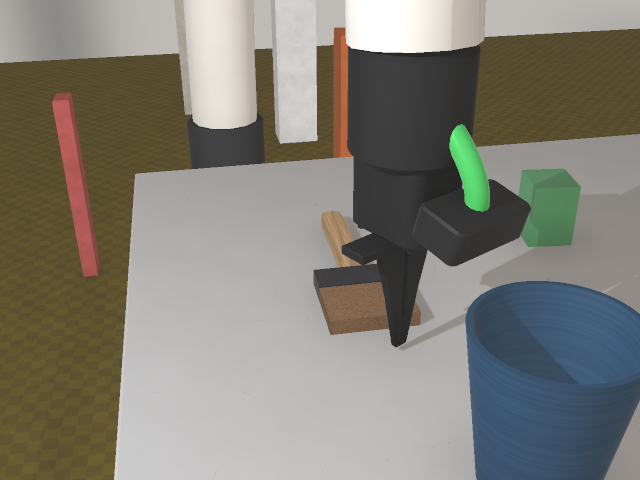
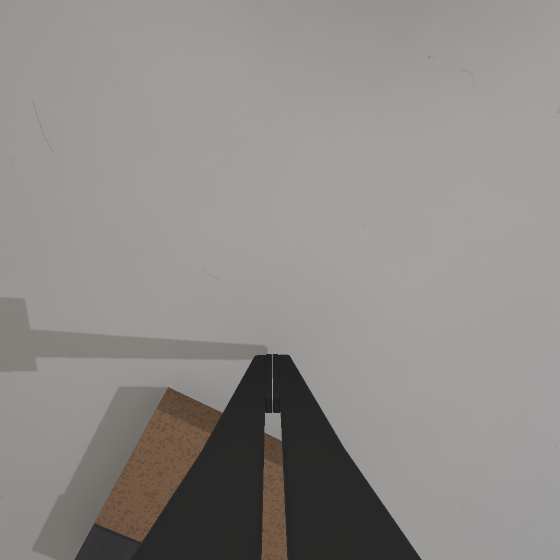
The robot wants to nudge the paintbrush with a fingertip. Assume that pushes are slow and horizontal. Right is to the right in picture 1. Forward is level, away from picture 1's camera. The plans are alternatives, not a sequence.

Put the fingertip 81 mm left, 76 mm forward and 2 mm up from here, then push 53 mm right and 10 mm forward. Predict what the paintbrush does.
It slides along with almost no turn.

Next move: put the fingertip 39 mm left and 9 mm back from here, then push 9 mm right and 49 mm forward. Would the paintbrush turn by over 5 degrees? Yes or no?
No

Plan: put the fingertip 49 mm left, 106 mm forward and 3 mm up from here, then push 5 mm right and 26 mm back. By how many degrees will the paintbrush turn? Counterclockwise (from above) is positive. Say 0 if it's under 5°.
8

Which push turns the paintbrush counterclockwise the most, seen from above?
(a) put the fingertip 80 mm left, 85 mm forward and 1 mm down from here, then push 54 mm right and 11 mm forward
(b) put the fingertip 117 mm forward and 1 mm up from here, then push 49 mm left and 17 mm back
(b)

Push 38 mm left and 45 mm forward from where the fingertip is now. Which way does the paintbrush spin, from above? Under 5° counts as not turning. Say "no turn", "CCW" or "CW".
CW

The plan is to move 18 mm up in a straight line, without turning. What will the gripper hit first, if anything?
Nothing

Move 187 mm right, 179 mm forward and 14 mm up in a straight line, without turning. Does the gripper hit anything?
Yes.

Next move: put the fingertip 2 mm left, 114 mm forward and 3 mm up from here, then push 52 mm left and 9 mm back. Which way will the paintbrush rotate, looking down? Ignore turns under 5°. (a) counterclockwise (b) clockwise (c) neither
a

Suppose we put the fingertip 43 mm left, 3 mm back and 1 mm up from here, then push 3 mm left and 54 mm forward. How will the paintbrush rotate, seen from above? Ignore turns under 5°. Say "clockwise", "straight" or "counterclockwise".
clockwise
